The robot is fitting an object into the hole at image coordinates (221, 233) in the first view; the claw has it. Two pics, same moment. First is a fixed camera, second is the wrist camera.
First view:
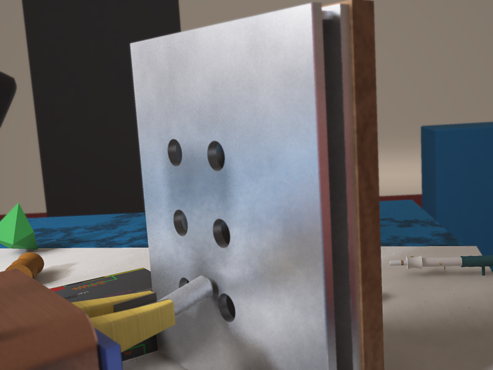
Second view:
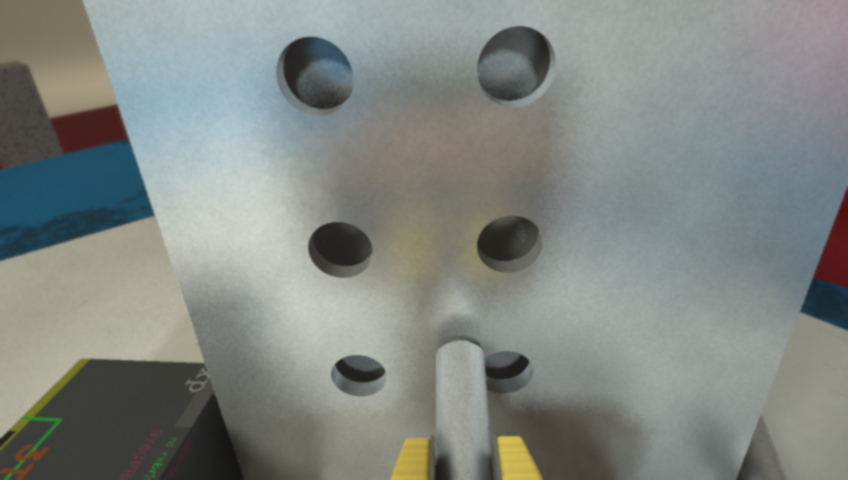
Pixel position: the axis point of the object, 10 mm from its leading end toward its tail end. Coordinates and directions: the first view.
[190, 295]
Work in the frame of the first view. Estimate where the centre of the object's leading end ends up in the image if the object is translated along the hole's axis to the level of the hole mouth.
[211, 283]
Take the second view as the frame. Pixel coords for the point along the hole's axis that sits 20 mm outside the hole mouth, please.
[524, 302]
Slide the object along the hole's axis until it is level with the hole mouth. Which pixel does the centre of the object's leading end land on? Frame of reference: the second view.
[459, 343]
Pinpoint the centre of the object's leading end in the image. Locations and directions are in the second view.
[459, 350]
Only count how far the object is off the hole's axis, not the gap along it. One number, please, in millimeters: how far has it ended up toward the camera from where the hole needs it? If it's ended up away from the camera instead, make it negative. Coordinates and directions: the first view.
-18.4 mm
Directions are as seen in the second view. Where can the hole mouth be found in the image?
[509, 245]
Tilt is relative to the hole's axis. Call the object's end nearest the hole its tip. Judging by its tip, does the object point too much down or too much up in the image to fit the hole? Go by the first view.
up
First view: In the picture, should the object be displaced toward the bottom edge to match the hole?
No
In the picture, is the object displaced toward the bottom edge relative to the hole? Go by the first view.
Yes
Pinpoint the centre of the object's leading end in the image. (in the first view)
[207, 284]
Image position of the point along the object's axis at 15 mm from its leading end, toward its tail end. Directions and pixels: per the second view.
[462, 413]
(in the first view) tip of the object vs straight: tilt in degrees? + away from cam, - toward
-6°
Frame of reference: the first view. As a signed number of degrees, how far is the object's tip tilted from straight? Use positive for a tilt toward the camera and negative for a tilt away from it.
+6°
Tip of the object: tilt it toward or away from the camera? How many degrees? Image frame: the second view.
Away, 15°
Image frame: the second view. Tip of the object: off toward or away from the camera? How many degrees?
Toward, 15°
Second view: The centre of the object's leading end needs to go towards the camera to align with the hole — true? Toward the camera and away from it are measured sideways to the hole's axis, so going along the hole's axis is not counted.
yes
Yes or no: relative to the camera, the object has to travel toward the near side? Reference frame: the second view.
Yes
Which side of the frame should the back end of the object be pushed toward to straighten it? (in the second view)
Right
